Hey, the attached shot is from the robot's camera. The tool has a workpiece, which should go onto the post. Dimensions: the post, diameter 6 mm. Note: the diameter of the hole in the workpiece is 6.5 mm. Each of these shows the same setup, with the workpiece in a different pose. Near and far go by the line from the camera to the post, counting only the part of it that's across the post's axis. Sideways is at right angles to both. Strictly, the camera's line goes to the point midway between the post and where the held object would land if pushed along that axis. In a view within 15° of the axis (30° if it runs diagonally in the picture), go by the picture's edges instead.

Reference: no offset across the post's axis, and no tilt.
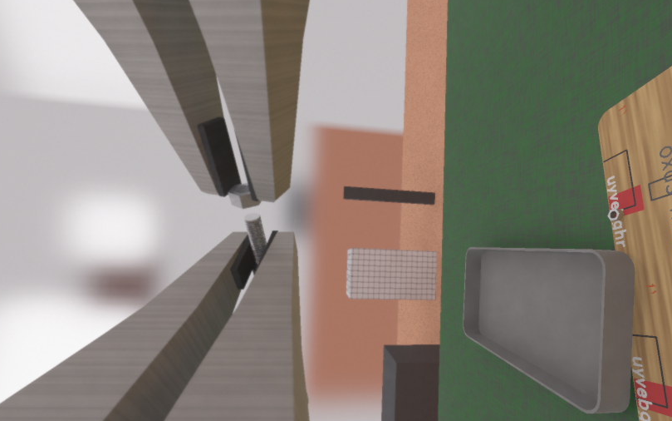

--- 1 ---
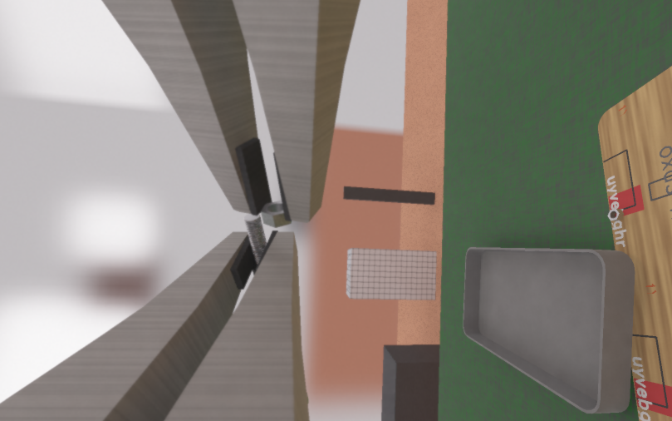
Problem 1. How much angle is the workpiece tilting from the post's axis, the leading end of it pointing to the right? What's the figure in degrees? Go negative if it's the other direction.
0
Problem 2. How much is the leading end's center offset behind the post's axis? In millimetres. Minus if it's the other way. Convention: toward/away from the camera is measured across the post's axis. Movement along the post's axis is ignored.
-6.8
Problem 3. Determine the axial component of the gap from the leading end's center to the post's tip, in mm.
0.2

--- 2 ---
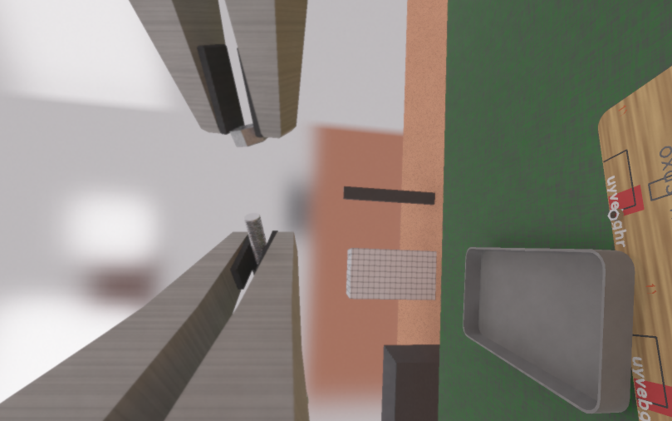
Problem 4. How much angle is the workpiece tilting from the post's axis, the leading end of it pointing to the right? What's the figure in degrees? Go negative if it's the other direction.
10
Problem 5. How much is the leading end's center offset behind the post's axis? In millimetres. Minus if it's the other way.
2.2
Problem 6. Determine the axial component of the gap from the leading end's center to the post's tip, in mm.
25.6

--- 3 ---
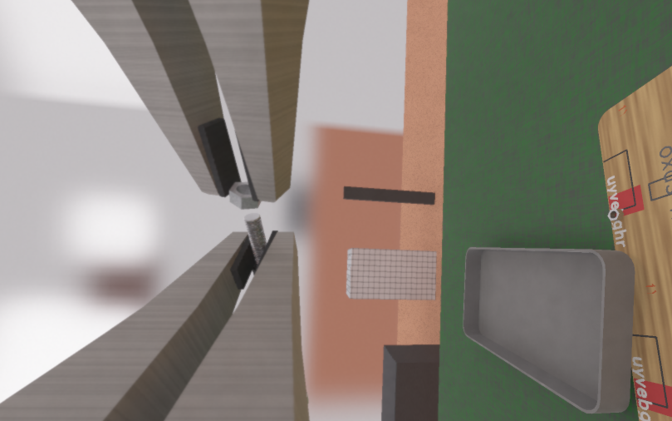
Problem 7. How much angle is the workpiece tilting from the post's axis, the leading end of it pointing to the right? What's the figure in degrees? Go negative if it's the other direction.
-12
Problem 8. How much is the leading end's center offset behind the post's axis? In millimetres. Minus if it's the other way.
1.3
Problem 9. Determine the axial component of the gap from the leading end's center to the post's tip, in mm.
5.6

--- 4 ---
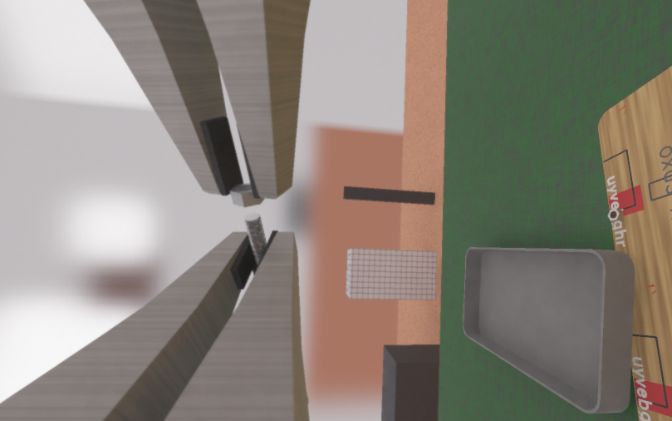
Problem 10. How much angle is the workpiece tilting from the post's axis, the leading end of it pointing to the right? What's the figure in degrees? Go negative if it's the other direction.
-1
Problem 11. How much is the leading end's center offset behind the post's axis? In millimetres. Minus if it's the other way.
-1.2
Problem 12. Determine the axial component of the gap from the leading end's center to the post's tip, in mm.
6.5

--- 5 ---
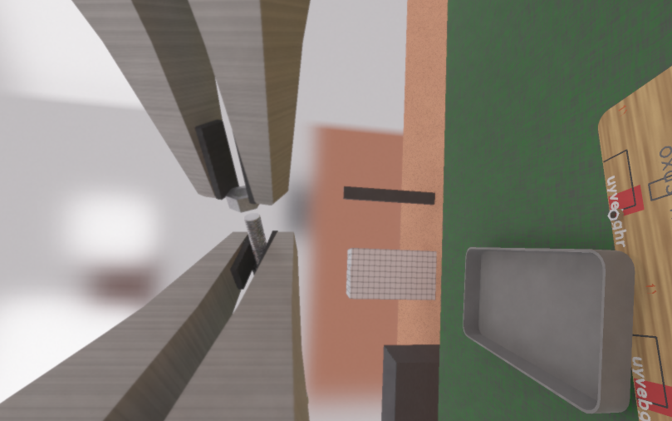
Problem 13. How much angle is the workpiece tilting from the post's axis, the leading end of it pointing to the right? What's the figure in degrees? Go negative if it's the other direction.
1
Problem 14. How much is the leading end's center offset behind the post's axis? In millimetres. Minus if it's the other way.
-1.2
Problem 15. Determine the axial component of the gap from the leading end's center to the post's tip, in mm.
5.4

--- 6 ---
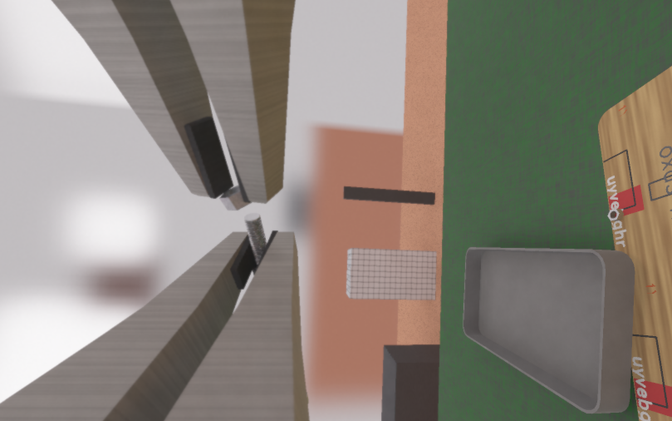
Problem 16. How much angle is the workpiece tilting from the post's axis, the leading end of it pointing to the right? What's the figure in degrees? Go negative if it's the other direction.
17
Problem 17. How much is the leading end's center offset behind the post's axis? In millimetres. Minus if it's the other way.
-2.4
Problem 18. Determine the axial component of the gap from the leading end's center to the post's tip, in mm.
7.0
